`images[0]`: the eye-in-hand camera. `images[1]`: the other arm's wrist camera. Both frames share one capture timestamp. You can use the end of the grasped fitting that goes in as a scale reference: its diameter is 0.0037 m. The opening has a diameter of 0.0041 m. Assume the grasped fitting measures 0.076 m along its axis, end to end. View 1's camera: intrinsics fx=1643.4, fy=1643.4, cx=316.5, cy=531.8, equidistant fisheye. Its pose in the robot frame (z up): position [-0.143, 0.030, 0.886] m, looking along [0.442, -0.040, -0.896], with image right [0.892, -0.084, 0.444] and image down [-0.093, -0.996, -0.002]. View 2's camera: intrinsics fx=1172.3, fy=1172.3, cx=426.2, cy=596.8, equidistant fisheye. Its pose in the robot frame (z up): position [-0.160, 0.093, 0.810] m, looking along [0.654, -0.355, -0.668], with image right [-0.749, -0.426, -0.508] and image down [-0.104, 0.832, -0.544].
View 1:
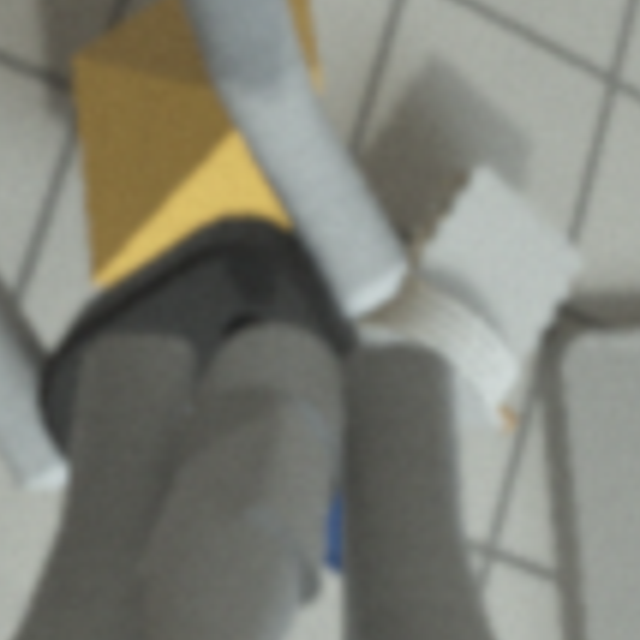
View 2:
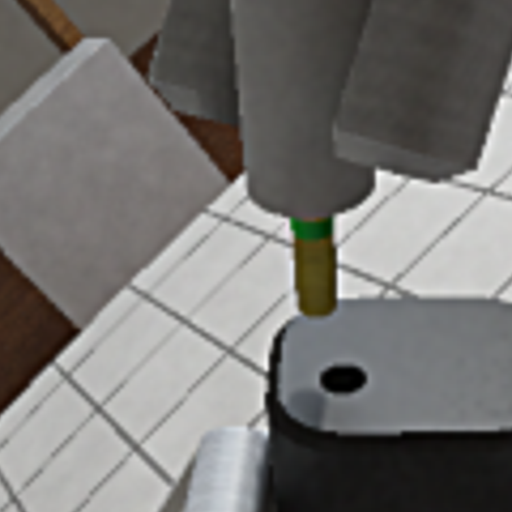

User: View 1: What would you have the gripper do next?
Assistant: Tilt the grasped fitting's back end 2 deg toward the bottom of the picture, pivoting on its tip. Move the grasped fitting 3.3 mm to the left and 1.2 mm toward the top of the picture. Then slide it straight in.
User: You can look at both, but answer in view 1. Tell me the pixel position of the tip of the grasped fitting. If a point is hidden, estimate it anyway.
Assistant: (282, 363)
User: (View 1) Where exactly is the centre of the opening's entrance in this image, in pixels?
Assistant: (245, 335)
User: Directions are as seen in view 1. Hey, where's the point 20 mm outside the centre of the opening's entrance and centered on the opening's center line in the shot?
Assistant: (236, 386)
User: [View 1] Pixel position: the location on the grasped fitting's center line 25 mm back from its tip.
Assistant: (266, 425)
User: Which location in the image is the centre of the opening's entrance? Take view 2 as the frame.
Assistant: (343, 379)
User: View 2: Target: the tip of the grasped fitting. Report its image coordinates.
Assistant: (317, 305)
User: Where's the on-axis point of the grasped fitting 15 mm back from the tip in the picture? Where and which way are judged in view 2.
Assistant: (310, 163)
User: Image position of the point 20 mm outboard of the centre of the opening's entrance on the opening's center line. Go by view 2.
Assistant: (335, 188)
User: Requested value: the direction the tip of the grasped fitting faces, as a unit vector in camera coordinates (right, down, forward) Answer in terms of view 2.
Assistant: [-0.02, 0.61, 0.79]
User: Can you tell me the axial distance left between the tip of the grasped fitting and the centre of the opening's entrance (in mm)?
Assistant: 6.3
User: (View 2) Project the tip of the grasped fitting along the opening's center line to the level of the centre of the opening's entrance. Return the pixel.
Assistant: (320, 361)
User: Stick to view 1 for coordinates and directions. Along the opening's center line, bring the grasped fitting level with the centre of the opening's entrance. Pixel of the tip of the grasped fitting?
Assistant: (283, 347)
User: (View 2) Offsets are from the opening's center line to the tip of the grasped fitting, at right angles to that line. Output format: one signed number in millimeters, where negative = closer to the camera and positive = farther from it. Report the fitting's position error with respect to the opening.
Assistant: 2.9
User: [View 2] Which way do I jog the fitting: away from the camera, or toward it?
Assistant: toward
